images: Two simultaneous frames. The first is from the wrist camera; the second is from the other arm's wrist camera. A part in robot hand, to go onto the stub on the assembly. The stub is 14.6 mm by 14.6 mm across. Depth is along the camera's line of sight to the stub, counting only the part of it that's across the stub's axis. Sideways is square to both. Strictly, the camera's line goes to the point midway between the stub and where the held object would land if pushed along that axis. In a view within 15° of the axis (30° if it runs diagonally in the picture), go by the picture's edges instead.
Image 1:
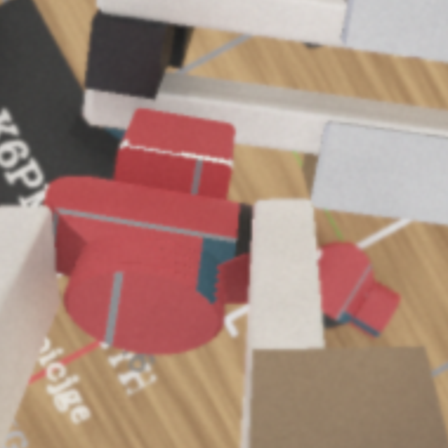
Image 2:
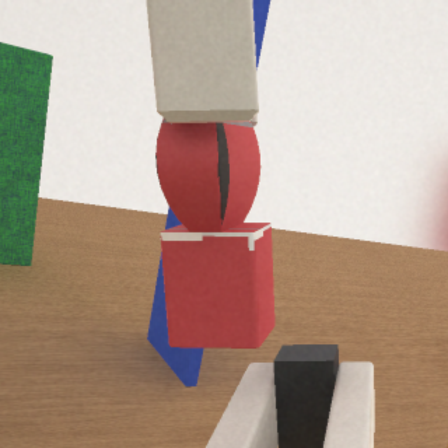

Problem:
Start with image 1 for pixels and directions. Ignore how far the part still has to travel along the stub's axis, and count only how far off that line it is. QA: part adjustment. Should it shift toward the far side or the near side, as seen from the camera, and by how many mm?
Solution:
Near side, 13.8 mm
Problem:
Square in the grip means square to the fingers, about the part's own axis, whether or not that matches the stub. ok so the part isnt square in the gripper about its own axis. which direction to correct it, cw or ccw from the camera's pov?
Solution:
ccw
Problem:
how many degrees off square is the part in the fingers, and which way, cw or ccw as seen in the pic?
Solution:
12° cw
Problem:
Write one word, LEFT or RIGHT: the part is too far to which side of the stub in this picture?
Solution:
RIGHT
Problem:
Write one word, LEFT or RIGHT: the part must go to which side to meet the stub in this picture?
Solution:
LEFT
